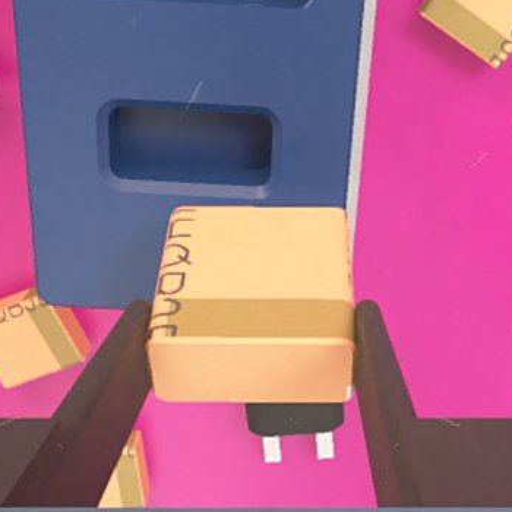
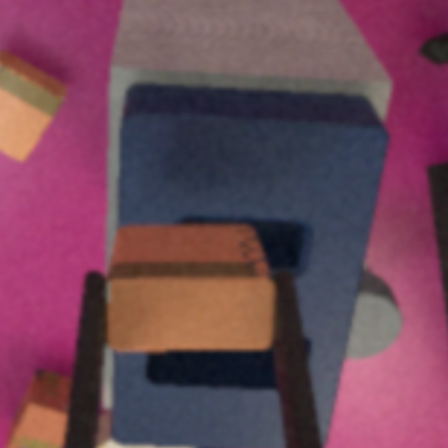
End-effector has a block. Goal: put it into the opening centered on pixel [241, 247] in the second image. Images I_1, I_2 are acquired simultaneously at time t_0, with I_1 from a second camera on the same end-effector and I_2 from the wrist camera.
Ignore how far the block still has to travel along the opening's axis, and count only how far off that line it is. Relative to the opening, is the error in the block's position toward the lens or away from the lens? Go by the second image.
Toward the lens
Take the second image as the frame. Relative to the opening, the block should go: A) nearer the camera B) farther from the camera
B
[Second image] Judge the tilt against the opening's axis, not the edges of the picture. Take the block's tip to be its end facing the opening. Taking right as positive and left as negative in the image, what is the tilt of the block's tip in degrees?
-2.0°
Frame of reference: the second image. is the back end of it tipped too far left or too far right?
right
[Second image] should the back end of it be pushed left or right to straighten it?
left
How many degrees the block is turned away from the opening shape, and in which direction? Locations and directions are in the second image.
3.3° counterclockwise
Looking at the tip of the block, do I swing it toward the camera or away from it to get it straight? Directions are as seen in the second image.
Toward
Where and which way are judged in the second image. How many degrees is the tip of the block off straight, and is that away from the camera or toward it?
15.9°, away from the camera
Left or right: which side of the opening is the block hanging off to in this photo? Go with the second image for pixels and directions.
left
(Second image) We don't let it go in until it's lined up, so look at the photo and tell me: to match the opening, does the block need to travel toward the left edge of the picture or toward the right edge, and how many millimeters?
Toward the right edge, 13.7 mm
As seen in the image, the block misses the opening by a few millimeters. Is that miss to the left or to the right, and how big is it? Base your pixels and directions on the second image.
To the left, 13.7 mm
